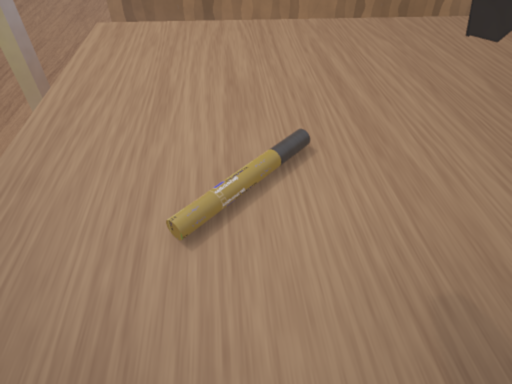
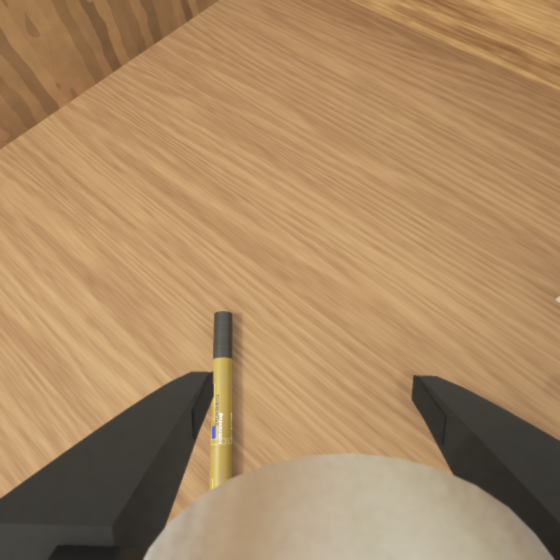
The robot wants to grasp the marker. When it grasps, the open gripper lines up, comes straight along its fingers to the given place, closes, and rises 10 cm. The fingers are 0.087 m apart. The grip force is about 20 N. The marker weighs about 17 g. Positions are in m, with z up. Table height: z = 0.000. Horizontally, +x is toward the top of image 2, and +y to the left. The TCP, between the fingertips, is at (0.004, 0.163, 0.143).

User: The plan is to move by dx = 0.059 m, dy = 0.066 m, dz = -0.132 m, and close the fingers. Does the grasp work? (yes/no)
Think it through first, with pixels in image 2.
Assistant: Open fingertips: (172, 332) and (273, 334)
Their height above the table: 0.010 m
Way in: clear.
The fingers overlap it by 0.011 m from their tips.
Width at the pads: 0.015 m
Once gripped, the pads press on it about 5° from head-on.
Weight: about 17 g
Center of mass: (221, 396)
The pads can hold that.
Answer: yes

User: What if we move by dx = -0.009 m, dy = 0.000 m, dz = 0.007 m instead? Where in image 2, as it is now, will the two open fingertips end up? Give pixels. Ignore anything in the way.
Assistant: (209, 403) and (420, 407)

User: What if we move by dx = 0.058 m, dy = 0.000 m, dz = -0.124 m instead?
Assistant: (248, 330) and (353, 331)

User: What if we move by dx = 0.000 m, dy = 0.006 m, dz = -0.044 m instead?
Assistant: (218, 393) and (374, 396)

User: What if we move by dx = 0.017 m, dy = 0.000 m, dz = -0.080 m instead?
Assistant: (239, 372) and (369, 374)
